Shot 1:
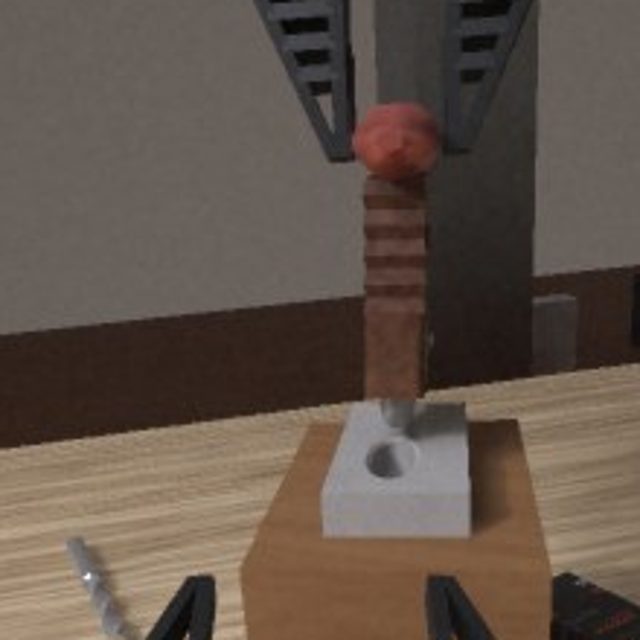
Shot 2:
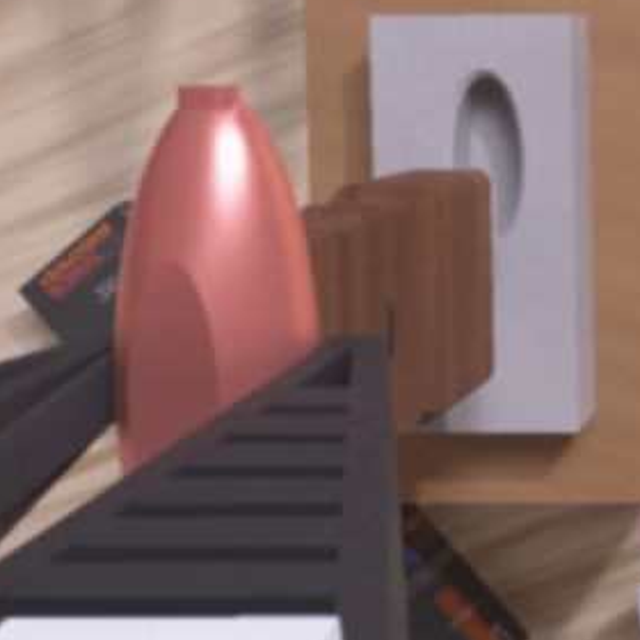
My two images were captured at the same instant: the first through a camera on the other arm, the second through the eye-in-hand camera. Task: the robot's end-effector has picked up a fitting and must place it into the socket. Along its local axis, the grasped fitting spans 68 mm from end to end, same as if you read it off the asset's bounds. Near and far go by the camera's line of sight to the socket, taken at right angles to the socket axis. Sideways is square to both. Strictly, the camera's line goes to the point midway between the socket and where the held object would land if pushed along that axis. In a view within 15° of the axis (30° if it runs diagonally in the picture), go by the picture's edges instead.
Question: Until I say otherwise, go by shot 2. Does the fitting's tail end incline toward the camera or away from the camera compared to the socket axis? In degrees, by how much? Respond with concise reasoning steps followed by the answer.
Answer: Leading end at (471, 265)
50 mm back along its center line: (282, 352)
If it were straight, that would be at (299, 357)
The difference has a component of 13.4 px away from the camera
At about 9.42 px/mm, that's 13.4 / 9.42 = 1.4 mm
Its tail end leans asin(1.4 / 50) = 2° that way, so its leading end points toward the camera
Answer: Away, 2°
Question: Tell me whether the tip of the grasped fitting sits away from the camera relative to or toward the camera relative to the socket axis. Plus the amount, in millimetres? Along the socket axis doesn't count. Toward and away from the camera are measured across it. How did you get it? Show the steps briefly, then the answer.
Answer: Shot 2: leading end at (471, 265), socket at (484, 160)
Shot 1: leading end at (398, 414), socket at (392, 456)
Let g be the gap along the axis, d the offset away from shot 2's camera, and s the offset downward in shot 2
s ≈ 13.6 mm
In shot 2 it looks 6.0 mm out along the axis: 0.34 g + 0.93 d - 0.1 s = 6.0
In shot 1 it looks 9.8 mm out along the axis: 0.94 g + 0.1 d + 0.33 s = 9.8
Solving: g = 5.0 mm, d = 6.1 mm
Answer: Away, 6.1 mm
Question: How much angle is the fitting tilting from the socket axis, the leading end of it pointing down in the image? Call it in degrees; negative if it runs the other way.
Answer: 1
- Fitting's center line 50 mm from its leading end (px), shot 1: (398, 194)
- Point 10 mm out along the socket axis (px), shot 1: (391, 413)
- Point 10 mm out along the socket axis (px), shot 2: (459, 167)
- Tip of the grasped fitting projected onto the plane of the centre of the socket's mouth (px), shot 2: (483, 259)
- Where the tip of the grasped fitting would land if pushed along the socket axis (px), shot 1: (398, 434)
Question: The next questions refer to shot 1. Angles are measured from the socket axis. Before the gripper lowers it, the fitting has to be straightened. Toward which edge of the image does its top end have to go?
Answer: Left
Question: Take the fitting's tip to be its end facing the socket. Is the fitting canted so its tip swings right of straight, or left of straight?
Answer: Left
